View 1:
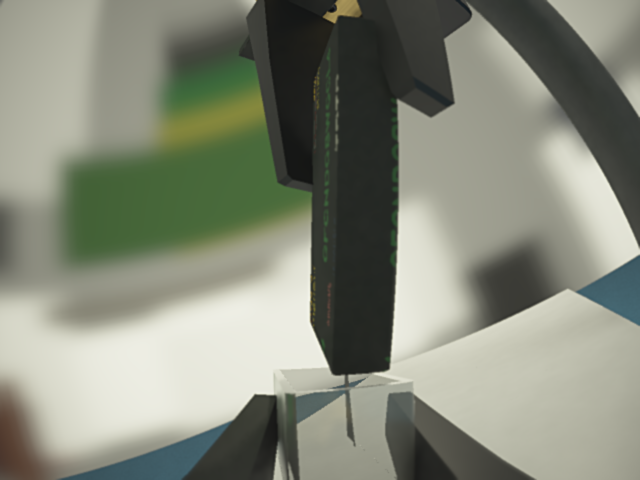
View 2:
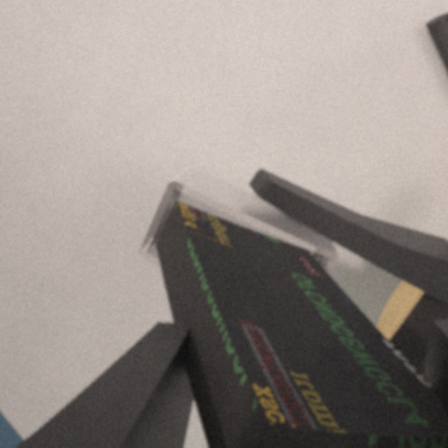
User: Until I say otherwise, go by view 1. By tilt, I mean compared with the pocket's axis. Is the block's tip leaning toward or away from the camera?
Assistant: It's leaning away from the camera.
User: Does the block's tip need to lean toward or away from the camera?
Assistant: It needs to lean toward the camera.
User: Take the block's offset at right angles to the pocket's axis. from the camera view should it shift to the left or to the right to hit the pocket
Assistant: to the left
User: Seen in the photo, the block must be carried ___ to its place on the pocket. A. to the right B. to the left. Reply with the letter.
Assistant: B
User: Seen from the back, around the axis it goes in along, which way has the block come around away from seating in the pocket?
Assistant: Clockwise
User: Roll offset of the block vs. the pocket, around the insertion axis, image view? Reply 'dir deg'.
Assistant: cw 2
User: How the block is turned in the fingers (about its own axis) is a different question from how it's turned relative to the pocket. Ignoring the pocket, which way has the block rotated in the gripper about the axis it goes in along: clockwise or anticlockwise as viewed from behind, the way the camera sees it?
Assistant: clockwise
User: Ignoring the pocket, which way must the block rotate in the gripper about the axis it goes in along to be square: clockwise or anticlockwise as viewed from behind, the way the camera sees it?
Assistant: anticlockwise
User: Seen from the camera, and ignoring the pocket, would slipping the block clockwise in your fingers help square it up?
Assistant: No
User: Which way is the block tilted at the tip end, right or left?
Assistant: Left
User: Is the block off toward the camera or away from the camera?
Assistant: away from the camera
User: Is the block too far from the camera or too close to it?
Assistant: Too far from the camera, by 3.6 mm.
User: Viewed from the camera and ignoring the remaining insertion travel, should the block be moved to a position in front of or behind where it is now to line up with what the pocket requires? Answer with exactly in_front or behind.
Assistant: in_front
